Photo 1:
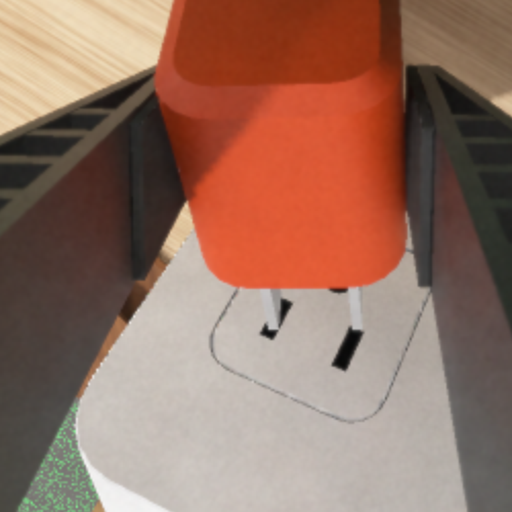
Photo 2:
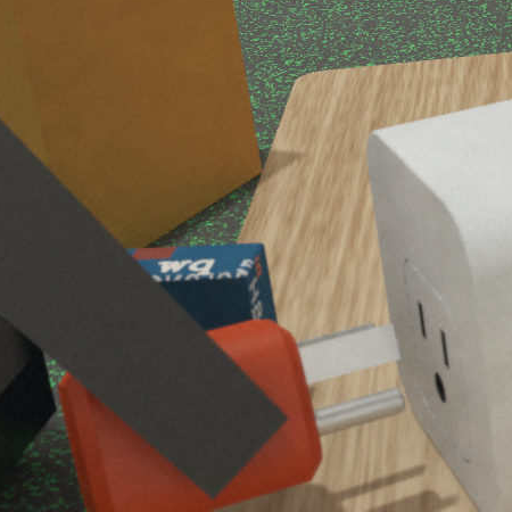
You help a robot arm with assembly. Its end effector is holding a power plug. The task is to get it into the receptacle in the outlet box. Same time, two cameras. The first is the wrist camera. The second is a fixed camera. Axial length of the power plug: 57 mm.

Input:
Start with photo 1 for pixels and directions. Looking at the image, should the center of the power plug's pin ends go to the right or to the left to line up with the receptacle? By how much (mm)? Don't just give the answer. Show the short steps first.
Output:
Tip at [317, 282], receptacle at [325, 306]
Gap along the axis ≈ 8.3 mm
Pushed straight in, it lands at [318, 310]
Its miss has a component of 6.5 px to the left
Scale that way ≈ 6.08 px/mm
Offset = 6.5 / 6.08 = 1.1 mm
Answer: 1.1 mm right
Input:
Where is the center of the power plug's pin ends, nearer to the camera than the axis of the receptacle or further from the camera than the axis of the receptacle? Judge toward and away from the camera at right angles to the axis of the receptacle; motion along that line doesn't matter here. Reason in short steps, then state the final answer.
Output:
Photo 1: tip at [317, 282], receptacle at [325, 306]
Photo 2: tip at [393, 367], receptacle at [436, 359]
Let g be the gap along the axis, d the offset away from photo 1's camera, and s the offset to the right in photo 1
s ≈ -1.1 mm
In photo 1 it looks 3.7 mm out along the axis: 0.51 g + 0.86 d + 0.01 s = 3.7
In photo 2 it looks 7.8 mm out along the axis: 0.97 g + 0.01 d + 0.23 s = 7.8
Solving: g = 8.3 mm, d = -0.6 mm
Answer: Nearer
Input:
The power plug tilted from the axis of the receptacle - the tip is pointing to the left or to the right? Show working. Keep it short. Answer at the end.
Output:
Tip at [317, 282]
50 mm back along its center line: [285, 54]
If it were straight, that would be at [311, 52]
The difference has a component of 25.6 px to the left
At about 8.18 px/mm, that's 25.6 / 8.18 = 3.1 mm
Its rear end leans asin(3.1 / 50) = 4° that way, so its tip points to the right
Answer: Right
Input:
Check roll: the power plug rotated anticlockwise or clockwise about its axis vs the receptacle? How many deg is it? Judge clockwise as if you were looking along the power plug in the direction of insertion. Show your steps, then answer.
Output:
Across its tip, its midline runs from [273, 282] to [362, 281]
Matched to the receptacle, that would run from [277, 267] to [359, 297]
So it's rolled about 23° anticlockwise
Answer: 23° anticlockwise
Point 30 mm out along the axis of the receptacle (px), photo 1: [322, 192]
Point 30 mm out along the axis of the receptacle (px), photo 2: [276, 403]
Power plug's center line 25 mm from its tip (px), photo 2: [259, 404]
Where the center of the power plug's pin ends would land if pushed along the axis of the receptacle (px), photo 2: [437, 355]
